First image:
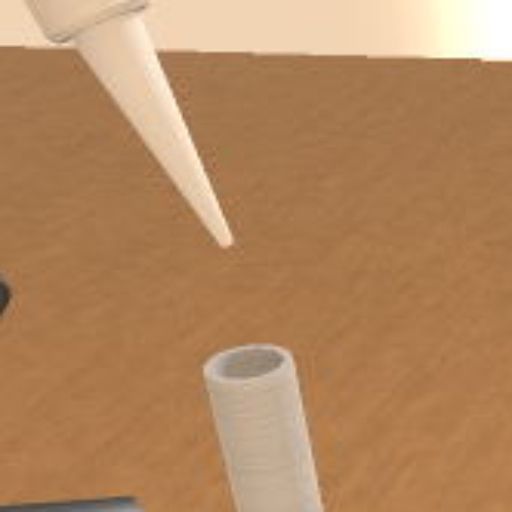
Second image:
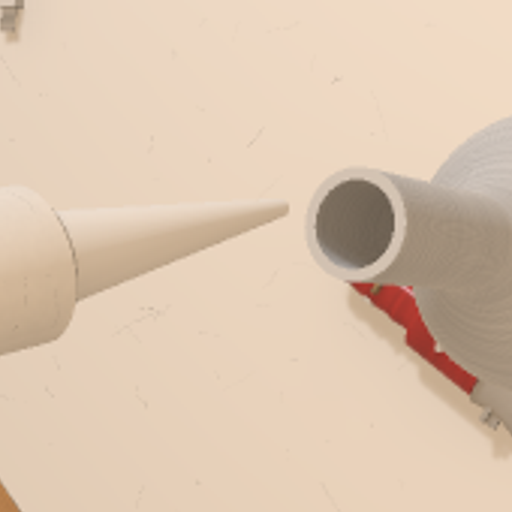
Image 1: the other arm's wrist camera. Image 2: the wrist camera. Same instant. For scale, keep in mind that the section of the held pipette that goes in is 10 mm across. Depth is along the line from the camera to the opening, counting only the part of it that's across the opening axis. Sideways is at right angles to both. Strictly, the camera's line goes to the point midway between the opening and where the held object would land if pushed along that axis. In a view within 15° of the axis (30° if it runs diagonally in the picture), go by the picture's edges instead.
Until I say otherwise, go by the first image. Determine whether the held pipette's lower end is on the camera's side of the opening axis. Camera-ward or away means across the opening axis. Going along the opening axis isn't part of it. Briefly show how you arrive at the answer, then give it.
The first image: leading end at (227, 245), opening at (248, 363)
The second image: leading end at (282, 207), opening at (354, 224)
Let g be the gap along the axis, d the offset away from the first image's camera, and s the offset to the right in the first image
s ≈ 0.8 mm
In the first image it looks 17.9 mm out along the axis: 0.91 g + 0.41 d = 17.9
In the second image it looks 8.2 mm out along the axis: 0.47 g + 0.88 d - 0.09 s = 8.2
Solving: g = 20.3 mm, d = -1.5 mm
Answer: yes

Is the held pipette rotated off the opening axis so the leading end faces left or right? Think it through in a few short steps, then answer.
Leading end at (227, 245)
30 mm back along its center line: (118, 49)
If it were straight, that would be at (182, 36)
The difference has a component of 67.2 px left
At about 7.62 px/mm, that's 67.2 / 7.62 = 8.8 mm
Its back end leans asin(8.8 / 30) = 17° that way, so its leading end points right
Answer: right

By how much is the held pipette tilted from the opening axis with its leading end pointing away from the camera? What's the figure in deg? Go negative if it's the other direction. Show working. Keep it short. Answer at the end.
If it were straight, the held pipette would be seen about 71° from end-on
It's seen about 84° from end-on
Its back end leans 84 - 71 = 13° away from the camera, so its leading end points towards the camera
Answer: -13
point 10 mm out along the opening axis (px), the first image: (235, 305)
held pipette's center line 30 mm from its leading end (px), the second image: (65, 256)
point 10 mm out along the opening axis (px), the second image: (315, 218)
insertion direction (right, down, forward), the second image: [0.52, -0.07, 0.85]
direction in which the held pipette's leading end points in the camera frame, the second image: [0.74, -0.27, 0.62]
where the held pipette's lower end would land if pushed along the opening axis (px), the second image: (366, 220)
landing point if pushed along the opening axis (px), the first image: (254, 366)

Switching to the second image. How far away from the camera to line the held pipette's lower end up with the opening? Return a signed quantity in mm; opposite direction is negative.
1.5

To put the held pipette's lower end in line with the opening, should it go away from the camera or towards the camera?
away
